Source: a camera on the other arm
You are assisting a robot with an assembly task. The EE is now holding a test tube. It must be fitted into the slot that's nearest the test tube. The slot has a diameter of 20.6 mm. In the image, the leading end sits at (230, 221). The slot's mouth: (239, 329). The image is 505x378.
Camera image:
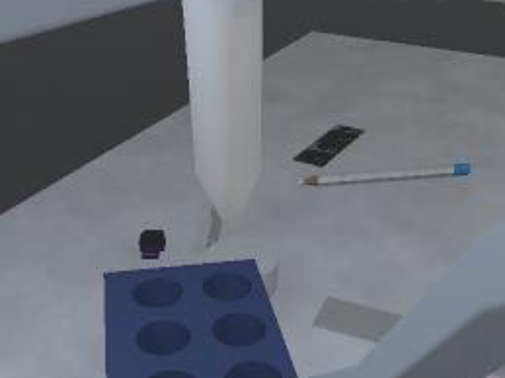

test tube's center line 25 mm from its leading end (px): (227, 144)
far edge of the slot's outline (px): (239, 312)
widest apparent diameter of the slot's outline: 54 px
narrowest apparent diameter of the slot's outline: 34 px
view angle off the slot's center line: 51°
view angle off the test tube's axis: 59°
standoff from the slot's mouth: 45.0 mm
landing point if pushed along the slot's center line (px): (230, 331)
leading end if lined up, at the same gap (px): (240, 219)
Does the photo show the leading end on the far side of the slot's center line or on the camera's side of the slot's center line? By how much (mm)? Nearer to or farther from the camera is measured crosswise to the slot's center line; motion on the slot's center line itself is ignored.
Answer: 1.1 mm to the camera's side
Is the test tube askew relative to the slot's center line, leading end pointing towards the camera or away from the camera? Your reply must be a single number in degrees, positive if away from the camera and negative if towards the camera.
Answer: +2
